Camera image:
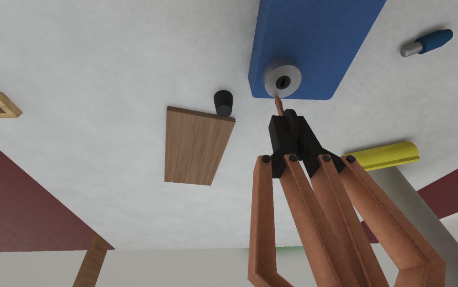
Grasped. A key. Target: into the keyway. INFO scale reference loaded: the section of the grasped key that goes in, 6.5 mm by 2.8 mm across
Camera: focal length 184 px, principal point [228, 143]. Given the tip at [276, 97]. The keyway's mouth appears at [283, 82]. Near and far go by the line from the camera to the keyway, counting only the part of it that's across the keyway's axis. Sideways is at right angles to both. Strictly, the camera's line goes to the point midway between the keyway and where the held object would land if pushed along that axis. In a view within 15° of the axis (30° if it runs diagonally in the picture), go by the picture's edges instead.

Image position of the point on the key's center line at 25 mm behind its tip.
[282, 114]
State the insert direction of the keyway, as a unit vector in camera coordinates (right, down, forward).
[-0.06, -0.74, 0.67]
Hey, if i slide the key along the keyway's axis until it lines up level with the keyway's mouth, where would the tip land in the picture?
[276, 96]
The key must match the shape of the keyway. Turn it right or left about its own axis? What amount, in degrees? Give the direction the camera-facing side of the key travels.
Can't tell exactly from this view: somewhere between 12 degrees left and 24 degrees right. A closer look or another angle would help.
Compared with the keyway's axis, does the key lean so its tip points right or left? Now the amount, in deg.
right, 2 degrees
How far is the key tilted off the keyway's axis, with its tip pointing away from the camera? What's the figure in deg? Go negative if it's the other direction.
2
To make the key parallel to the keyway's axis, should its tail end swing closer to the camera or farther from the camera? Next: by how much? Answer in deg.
farther, 2 degrees
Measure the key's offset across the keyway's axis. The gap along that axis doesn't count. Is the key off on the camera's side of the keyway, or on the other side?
the other side
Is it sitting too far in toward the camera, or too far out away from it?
Too far out away from it
